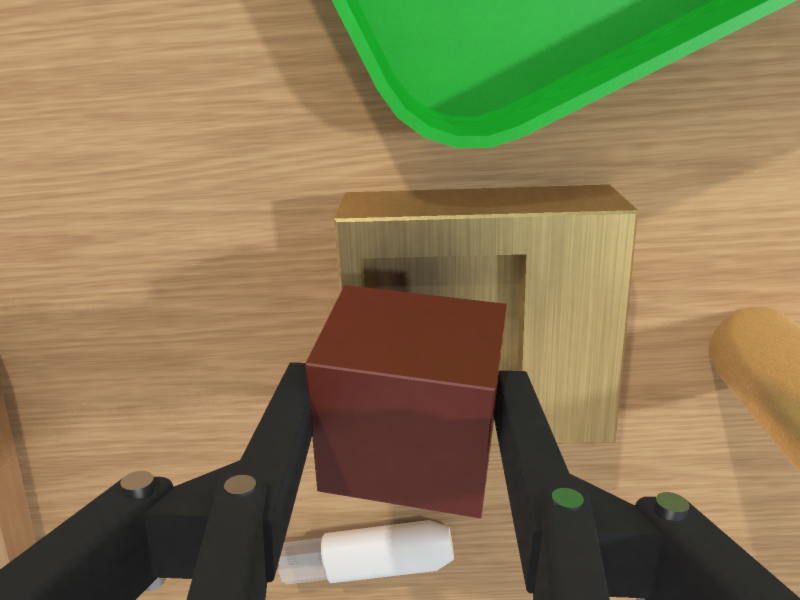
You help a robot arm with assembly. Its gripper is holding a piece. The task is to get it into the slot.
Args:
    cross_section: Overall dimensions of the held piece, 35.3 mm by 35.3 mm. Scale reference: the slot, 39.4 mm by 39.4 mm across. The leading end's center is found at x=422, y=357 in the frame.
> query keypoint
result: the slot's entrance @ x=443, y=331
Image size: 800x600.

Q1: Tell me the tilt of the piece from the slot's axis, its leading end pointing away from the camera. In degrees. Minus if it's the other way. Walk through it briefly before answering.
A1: Leading end at x=422, y=357
20 mm back along its center line: x=405, y=417
If it were straight, that would be at x=422, y=403
The difference has a component of 15.3 px further from the camera
At about 4.23 px/mm, that's 15.3 / 4.23 = 3.6 mm
Its rear end leans asin(3.6 / 20) = 10° that way, so its leading end points nearer to the camera
So: -10
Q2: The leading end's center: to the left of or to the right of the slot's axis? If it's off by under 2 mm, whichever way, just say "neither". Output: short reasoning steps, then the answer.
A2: Leading end at x=422, y=357, slot at x=443, y=331
Gap along the axis ≈ 14.0 mm
Pushed straight in, it lands at x=422, y=331
Its miss has a component of 21.5 px to the left
Scale that way ≈ 4.04 px/mm
Offset = 21.5 / 4.04 = 5.3 mm
So: Left
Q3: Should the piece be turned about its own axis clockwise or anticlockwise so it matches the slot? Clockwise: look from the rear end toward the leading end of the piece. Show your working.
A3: Across its leading end, its midline runs from x=347, y=348 to x=499, y=367
Matched to the slot, that would run from x=348, y=351 to x=500, y=363
So it's rolled about 4° clockwise
So: Anticlockwise
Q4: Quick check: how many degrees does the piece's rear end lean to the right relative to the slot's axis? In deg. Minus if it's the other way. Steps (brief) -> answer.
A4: Leading end at x=422, y=357
20 mm back along its center line: x=405, y=417
If it were straight, that would be at x=422, y=403
The difference has a component of 18.0 px to the left
At about 4.9 px/mm, that's 18.0 / 4.9 = 3.7 mm
Its rear end leans asin(3.7 / 20) = 11° that way, so its leading end points to the right
So: -11
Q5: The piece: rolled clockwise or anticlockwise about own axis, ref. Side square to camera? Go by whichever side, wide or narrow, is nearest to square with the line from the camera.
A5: Anticlockwise
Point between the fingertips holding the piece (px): x=406, y=391
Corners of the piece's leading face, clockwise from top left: x=345, y=284, x=506, y=302, x=493, y=425, x=350, y=404
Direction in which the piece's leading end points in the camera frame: [0.20, -0.54, 0.82]
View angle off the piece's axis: 39°
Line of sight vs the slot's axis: 25°
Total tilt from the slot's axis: 15°
